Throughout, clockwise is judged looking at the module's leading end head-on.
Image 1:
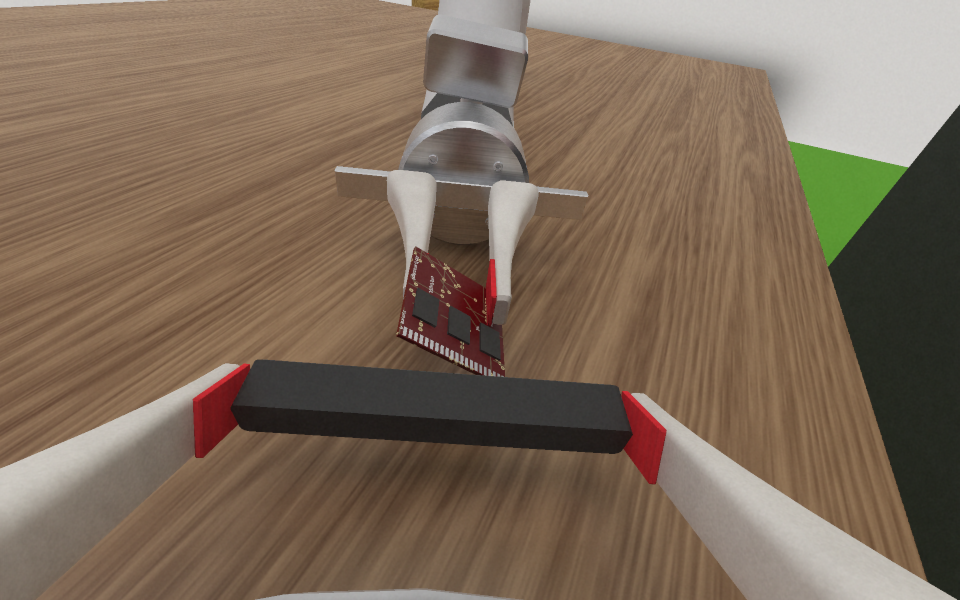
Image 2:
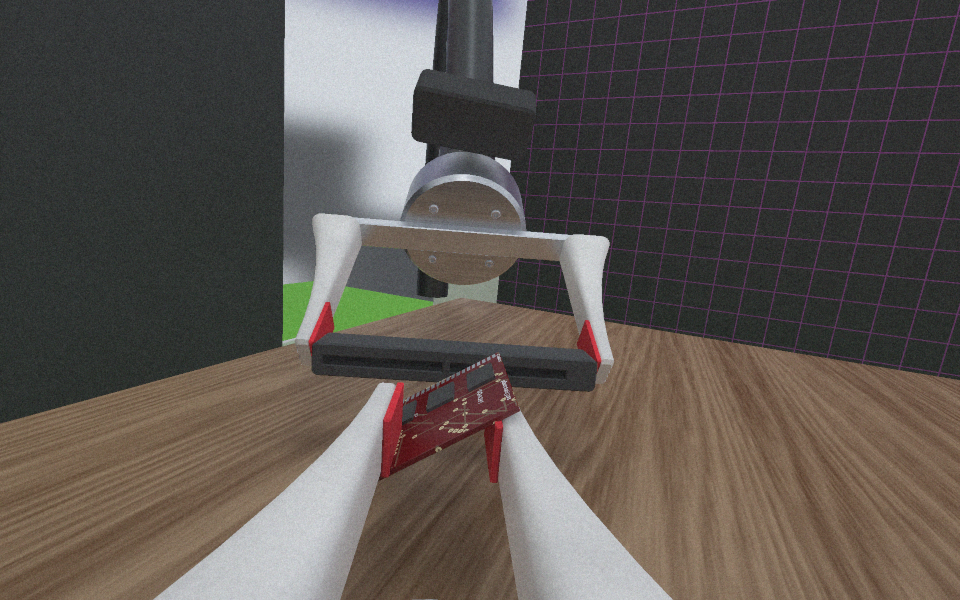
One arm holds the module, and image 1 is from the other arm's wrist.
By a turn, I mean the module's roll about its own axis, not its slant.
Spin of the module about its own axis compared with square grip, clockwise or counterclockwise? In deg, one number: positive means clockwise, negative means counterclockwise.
+32

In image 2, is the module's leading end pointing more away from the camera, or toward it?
away
